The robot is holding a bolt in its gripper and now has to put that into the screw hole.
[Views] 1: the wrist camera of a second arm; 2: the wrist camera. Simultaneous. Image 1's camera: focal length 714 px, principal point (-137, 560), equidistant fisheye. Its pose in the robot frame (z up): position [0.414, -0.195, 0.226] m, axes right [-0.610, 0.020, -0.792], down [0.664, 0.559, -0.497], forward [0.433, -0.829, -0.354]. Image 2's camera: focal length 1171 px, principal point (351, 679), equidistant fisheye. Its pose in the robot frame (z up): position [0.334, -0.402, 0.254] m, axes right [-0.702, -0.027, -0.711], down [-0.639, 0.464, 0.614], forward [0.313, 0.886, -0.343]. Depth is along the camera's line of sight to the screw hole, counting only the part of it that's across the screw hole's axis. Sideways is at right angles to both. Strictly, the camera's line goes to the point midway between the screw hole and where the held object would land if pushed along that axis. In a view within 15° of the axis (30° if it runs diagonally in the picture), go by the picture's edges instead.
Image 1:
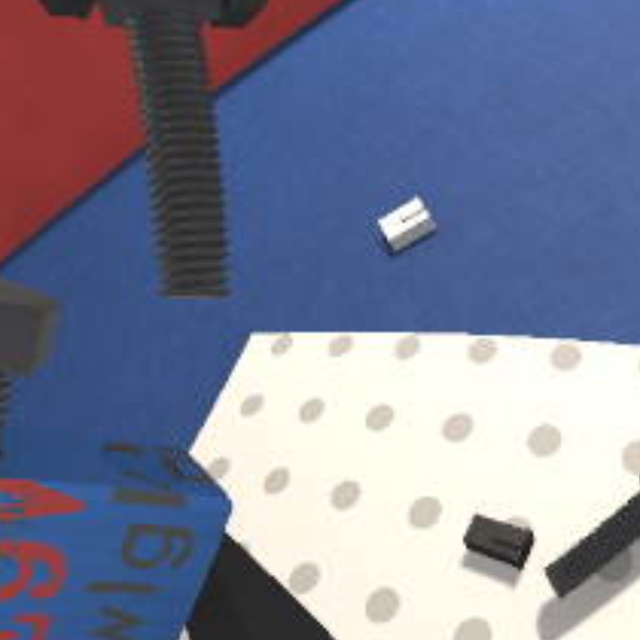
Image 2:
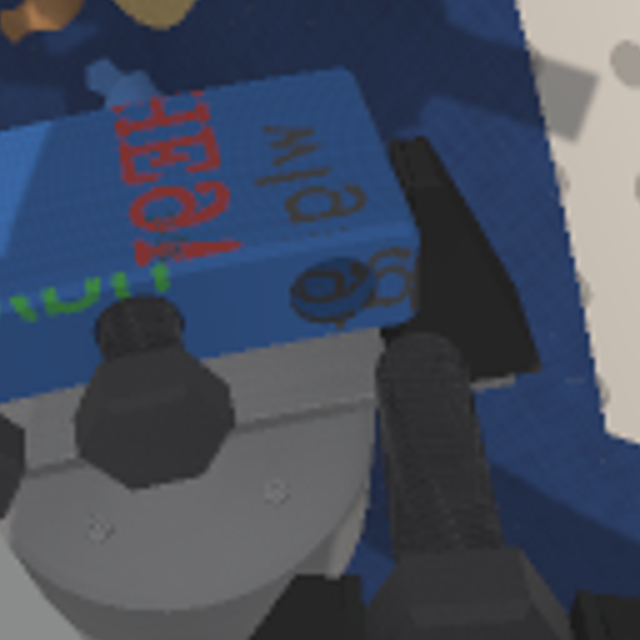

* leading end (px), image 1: (195, 297)
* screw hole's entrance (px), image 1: (141, 462)
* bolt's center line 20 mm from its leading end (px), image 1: (184, 166)
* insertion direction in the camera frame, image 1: [-0.10, 0.83, 0.56]
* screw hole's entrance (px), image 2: (334, 291)
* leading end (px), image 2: (420, 370)
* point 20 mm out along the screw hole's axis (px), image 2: (365, 392)
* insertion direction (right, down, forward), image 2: [-0.22, -0.87, 0.45]
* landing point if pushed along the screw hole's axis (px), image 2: (375, 245)
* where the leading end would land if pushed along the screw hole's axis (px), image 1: (155, 444)
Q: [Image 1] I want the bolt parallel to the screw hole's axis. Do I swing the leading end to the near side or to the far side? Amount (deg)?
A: 9 degrees to the far side
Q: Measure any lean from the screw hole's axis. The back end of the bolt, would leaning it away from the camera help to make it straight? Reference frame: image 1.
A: No
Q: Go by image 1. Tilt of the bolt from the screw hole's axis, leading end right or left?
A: right
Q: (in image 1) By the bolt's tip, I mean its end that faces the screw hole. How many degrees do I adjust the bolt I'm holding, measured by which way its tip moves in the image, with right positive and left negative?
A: -17°
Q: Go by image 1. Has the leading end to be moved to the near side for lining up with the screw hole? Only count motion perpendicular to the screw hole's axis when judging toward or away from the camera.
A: yes
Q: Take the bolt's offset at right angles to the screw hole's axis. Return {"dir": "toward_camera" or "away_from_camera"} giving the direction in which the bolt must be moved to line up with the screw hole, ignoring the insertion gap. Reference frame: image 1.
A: {"dir": "toward_camera"}
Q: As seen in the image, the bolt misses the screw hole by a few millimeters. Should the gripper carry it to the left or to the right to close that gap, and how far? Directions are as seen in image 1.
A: To the left, 1 mm
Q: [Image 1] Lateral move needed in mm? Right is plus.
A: -1 mm
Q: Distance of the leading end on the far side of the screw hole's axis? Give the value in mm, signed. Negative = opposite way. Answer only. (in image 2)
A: -6
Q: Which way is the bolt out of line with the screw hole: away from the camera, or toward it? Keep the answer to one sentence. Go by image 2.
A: It is out of line toward the camera.
